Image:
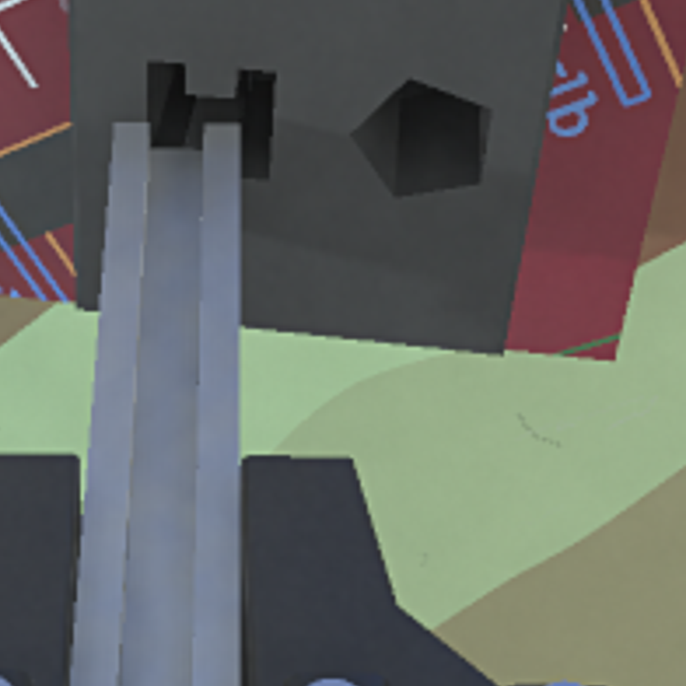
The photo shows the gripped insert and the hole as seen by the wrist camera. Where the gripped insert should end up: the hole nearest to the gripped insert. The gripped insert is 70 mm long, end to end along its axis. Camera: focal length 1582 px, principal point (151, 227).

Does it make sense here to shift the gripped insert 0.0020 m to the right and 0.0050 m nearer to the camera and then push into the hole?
No. Swing the gripped insert's rear end 9° to the left and 9° nearer to the camera, pivoting on its tip. Then make that move, and slide it straight in.
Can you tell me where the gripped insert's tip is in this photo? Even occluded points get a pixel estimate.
(176, 168)
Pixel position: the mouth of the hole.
(209, 121)
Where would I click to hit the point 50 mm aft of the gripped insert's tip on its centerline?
(159, 622)
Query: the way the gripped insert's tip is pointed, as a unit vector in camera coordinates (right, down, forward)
[0.04, -0.72, 0.70]
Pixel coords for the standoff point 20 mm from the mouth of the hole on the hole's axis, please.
(179, 241)
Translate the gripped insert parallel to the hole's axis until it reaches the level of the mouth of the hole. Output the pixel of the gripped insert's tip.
(179, 158)
